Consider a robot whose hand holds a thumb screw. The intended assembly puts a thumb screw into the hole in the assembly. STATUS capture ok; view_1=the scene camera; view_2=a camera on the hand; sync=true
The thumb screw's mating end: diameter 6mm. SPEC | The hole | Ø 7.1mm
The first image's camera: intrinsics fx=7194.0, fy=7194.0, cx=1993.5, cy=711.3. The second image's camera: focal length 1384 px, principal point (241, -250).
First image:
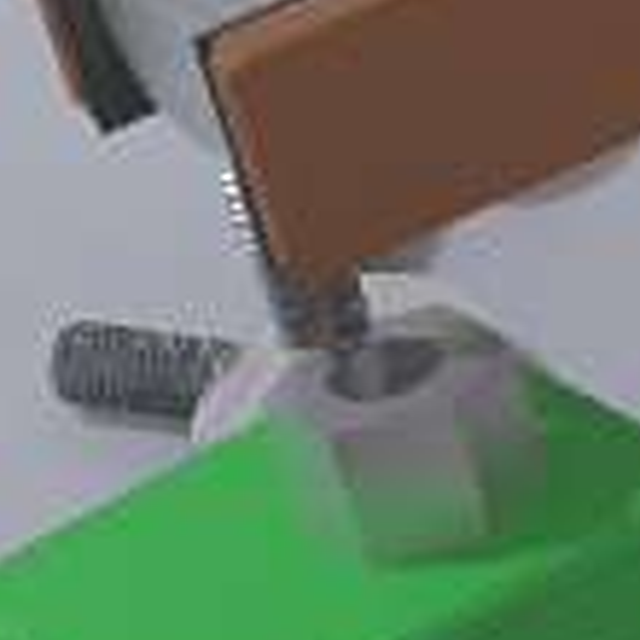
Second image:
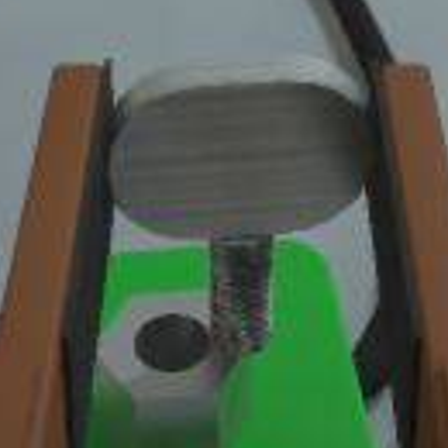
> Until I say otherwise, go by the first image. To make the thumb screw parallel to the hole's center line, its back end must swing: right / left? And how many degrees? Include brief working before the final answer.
Leading end at (324, 335)
20 mm back along its center line: (227, 40)
If it were straight, that would be at (227, 41)
The difference has a component of 0.6 px right
At about 17.73 px/mm, that's 0.6 / 17.73 = 0.0 mm
Its back end leans asin(0.0 / 20) = 0° that way
Answer: 0 deg
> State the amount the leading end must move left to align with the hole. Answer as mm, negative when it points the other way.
-2.7
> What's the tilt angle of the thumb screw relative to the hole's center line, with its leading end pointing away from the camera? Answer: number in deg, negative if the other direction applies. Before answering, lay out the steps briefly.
If it were straight, the thumb screw would be seen about 63° from end-on
It's seen about 63° from end-on
Its back end leans 63 - 63 = 0°
Answer: 0
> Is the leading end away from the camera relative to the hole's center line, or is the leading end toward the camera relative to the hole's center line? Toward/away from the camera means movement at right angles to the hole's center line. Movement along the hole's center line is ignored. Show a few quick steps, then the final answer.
The first image: leading end at (324, 335), hole at (384, 368)
The second image: leading end at (240, 333), hole at (172, 342)
Let g be the gap along the axis, d the offset away from the first image's camera, and s the offset to the right in the first image
s ≈ -2.7 mm
In the first image it looks 2.9 mm out along the axis: 0.88 g + 0.47 d = 2.9
In the second image it looks 6.4 mm across the axis (right is positive): 0.93 d - 0.35 s = 6.4
Solving: g = 0.2 mm, d = 5.9 mm
Answer: Away
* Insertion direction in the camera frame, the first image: [0.15, 0.82, 0.55]
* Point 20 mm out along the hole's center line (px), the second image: (167, 165)
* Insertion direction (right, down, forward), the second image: [0.00, 0.93, 0.36]
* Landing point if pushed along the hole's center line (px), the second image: (240, 335)
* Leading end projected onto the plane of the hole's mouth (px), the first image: (325, 338)
